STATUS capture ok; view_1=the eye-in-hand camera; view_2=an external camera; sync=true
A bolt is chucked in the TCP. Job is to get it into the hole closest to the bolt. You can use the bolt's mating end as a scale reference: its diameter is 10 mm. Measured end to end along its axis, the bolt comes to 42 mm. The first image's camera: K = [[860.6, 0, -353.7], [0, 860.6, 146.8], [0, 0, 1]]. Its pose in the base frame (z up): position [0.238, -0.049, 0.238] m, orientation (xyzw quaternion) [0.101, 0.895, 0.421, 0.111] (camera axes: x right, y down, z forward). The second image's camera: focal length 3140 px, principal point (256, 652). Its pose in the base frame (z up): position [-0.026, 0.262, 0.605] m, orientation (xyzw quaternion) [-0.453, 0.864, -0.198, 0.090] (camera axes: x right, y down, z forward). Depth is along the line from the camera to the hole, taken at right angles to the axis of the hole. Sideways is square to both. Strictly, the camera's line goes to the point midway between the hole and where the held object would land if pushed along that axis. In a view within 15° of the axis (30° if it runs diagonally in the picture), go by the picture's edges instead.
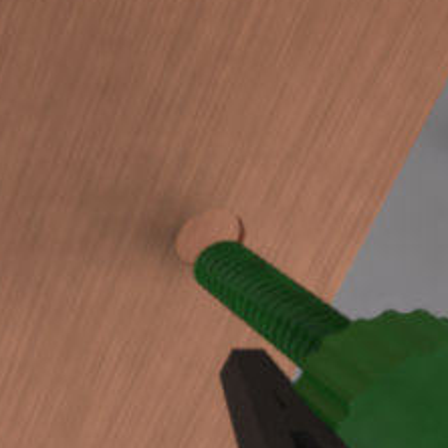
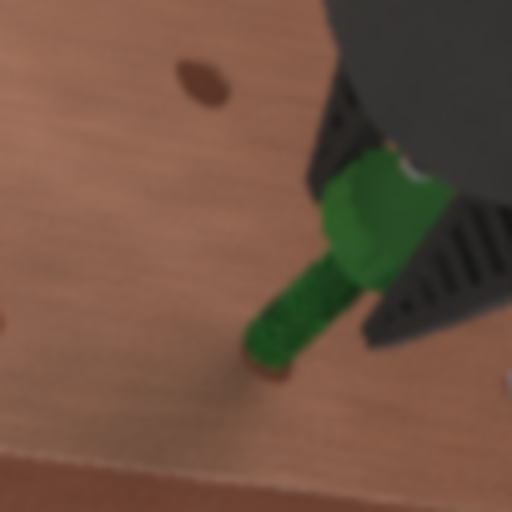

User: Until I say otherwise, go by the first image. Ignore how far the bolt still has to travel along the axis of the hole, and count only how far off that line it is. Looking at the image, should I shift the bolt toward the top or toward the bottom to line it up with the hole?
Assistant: Shift it toward the top of the image.

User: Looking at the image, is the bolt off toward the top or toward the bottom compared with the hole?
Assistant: It's off toward the bottom of the image.

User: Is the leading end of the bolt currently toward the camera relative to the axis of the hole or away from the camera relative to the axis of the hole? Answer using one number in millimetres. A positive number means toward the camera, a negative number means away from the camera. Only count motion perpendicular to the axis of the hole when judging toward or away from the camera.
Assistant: -2

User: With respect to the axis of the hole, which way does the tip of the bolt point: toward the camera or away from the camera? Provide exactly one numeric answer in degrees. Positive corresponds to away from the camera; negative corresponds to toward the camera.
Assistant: -1
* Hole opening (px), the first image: (210, 239)
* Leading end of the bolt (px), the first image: (220, 264)
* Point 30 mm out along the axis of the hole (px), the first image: (335, 335)
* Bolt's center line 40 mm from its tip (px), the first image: (416, 414)
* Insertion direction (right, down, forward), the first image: [0.03, -0.35, 0.94]
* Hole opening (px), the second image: (268, 354)
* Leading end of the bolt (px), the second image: (265, 345)
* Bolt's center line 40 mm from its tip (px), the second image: (402, 219)
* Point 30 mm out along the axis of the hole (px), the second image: (366, 257)
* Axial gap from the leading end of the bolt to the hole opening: 3 mm
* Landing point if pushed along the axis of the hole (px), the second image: (255, 356)
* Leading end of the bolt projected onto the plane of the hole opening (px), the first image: (208, 254)

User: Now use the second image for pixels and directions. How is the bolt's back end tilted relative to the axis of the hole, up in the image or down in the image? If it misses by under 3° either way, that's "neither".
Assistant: neither
